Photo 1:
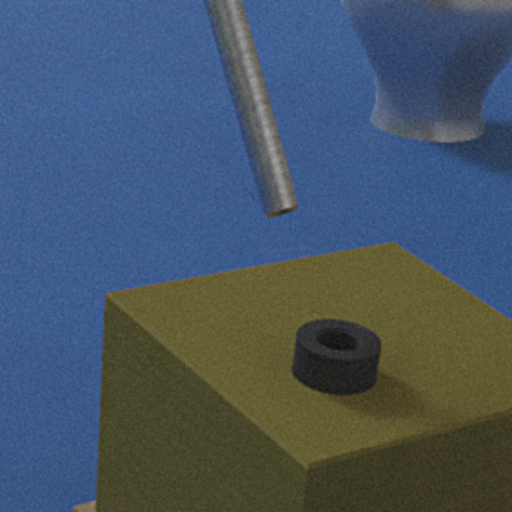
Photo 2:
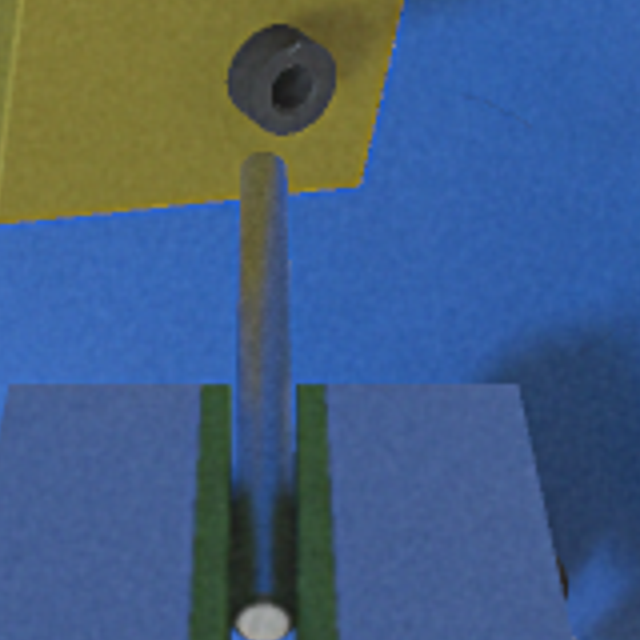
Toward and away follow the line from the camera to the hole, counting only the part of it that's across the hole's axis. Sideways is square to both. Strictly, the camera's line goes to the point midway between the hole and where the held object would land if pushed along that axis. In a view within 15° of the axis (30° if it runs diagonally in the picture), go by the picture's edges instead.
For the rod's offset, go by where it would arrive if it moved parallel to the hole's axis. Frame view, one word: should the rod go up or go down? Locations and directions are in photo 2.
up
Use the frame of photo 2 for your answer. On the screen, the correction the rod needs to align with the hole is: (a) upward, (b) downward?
(a) upward
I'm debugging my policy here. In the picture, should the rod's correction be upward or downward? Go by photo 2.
Upward
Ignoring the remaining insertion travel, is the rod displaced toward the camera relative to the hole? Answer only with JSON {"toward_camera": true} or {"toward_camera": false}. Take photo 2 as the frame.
{"toward_camera": true}
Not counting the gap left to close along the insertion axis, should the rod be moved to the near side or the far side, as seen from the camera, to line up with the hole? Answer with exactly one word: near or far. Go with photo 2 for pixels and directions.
far
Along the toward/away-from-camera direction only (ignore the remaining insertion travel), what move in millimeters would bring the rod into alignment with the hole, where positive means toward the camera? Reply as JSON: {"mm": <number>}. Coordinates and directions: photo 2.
{"mm": -7.9}
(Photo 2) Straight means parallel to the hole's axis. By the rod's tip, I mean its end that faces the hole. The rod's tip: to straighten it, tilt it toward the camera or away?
Toward, by 24°.
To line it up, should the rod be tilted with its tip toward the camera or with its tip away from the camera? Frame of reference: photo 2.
Tilt it 24° with its tip toward the camera.
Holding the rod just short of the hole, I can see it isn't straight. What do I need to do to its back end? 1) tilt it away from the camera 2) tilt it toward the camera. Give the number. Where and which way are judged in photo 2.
1
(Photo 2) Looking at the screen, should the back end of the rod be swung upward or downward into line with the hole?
upward
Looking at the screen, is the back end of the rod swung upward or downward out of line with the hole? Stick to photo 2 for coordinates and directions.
downward
